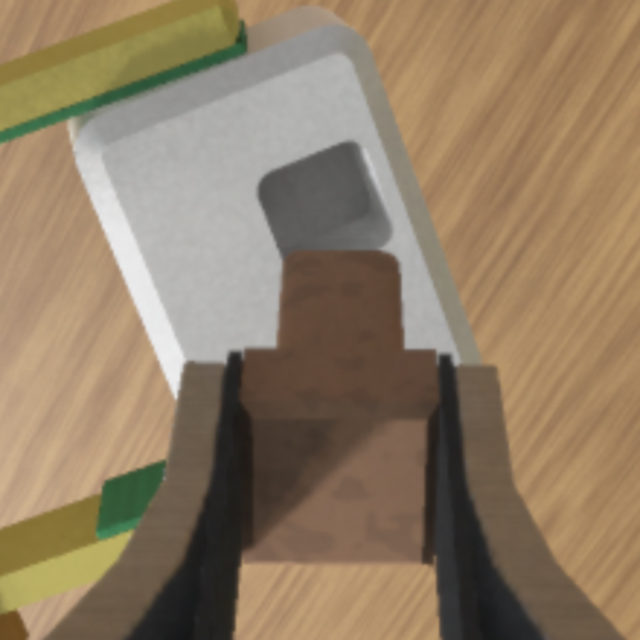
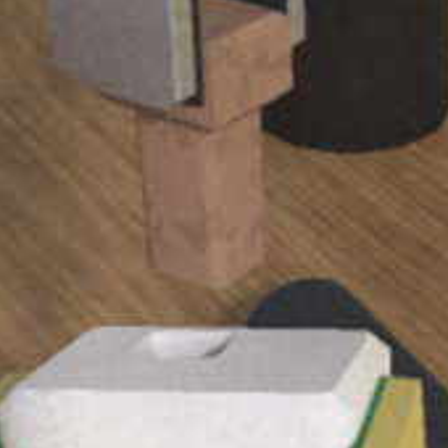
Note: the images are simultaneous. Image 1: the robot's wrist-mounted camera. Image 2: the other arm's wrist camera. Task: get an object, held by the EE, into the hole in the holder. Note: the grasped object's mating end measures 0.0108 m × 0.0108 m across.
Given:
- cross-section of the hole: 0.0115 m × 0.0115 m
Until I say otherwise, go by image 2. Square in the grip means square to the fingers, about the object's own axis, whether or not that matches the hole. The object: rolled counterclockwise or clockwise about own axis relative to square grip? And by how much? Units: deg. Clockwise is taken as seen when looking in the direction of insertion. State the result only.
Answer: 0 deg
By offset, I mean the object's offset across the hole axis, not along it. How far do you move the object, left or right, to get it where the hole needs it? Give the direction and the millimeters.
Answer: 4.1 mm left
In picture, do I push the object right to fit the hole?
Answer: No
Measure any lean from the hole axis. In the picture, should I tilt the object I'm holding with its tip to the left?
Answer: No
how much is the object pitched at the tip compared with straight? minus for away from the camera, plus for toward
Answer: -15°
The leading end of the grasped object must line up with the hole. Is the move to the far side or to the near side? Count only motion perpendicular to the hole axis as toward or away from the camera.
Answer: Far side
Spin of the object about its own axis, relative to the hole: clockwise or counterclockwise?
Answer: Clockwise
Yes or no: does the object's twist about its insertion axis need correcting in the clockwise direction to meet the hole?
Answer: No
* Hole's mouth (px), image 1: [326, 210]
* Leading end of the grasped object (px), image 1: [340, 301]
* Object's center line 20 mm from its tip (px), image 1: [339, 415]
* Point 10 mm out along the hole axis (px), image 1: [345, 236]
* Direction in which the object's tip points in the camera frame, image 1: [0.01, -0.44, 0.90]
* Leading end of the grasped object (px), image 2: [208, 262]
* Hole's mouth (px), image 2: [183, 344]
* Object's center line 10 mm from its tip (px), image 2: [203, 188]
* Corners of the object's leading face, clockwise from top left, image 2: [143, 268], [197, 234], [271, 257], [219, 293]
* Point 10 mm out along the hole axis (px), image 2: [174, 268]
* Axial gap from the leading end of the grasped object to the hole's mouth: 11.4 mm
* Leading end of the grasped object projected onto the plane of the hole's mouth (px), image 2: [217, 351]
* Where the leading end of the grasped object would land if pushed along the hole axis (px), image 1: [318, 267]
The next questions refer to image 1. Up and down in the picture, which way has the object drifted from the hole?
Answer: Down
